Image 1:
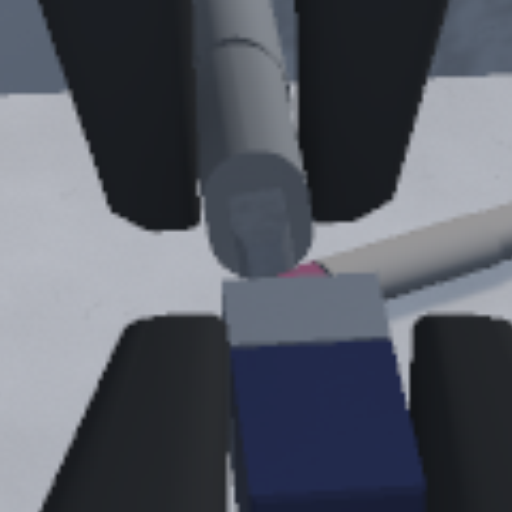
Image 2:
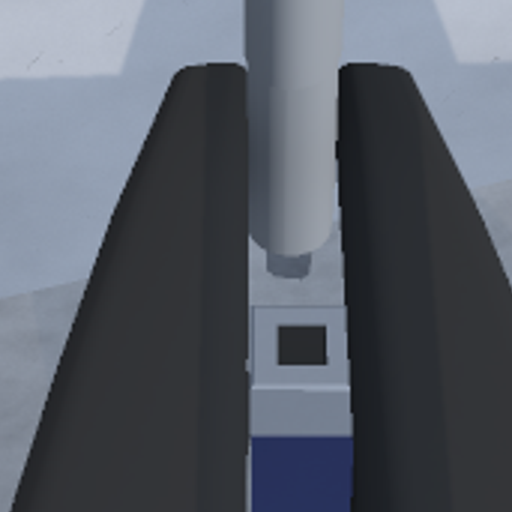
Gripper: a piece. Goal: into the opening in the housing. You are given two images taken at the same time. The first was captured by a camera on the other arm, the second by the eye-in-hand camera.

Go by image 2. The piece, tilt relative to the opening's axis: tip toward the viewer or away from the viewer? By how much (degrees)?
5° toward
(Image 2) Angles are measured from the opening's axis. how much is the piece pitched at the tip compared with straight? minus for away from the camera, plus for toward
+5°
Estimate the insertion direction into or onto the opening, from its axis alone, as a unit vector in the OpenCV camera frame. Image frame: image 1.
[0.09, 0.51, -0.85]
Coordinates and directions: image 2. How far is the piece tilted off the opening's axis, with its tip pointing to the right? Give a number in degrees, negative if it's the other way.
0
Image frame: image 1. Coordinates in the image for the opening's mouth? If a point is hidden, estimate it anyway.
(298, 337)
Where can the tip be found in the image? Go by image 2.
(290, 268)
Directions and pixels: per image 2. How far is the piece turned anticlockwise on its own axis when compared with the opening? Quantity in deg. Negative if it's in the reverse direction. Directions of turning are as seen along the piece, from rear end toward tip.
-7
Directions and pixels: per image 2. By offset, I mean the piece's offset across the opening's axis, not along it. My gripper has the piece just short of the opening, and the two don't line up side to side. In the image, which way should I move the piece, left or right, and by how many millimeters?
Right, 1 mm
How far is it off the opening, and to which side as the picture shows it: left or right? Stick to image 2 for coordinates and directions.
1 mm to the left
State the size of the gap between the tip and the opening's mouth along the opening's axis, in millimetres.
11
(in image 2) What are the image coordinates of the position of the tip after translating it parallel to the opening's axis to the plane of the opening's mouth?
(289, 339)
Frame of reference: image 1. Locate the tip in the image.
(266, 259)
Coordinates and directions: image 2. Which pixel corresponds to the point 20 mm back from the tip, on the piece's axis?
(292, 109)
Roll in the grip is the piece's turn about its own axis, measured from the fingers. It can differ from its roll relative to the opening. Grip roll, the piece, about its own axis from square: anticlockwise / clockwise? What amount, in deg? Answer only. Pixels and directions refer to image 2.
7° clockwise
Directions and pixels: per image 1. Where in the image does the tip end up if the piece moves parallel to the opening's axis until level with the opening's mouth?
(280, 346)
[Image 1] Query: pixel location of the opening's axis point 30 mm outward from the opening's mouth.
(260, 120)
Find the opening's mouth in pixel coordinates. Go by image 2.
(301, 344)
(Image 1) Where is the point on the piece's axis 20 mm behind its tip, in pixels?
(245, 142)
